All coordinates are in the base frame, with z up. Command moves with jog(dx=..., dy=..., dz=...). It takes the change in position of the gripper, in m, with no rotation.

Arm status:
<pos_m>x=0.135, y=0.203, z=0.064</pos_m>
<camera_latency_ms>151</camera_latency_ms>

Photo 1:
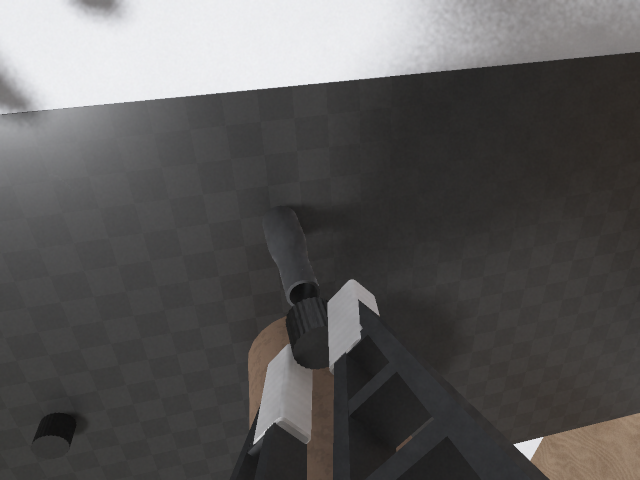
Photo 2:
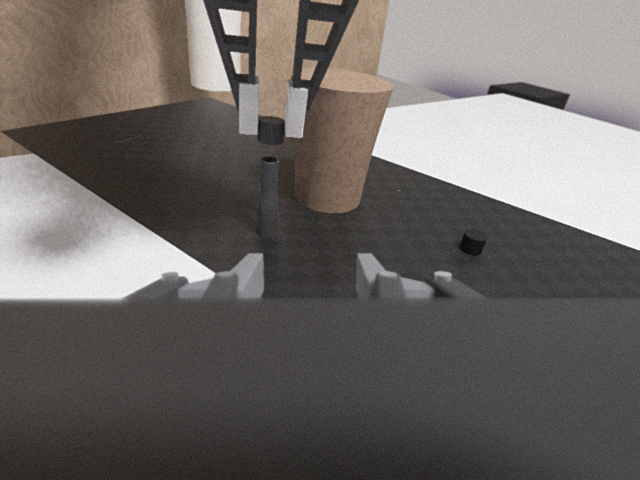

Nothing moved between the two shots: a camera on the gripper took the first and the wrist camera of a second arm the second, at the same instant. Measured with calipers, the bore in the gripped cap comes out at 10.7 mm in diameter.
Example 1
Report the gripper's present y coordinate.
0.203
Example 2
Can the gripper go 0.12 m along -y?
jog(dx=0.000, dy=-0.120, dz=0.000)
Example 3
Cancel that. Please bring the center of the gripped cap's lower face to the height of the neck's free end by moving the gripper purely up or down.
jog(dx=0.000, dy=0.000, dz=-0.011)
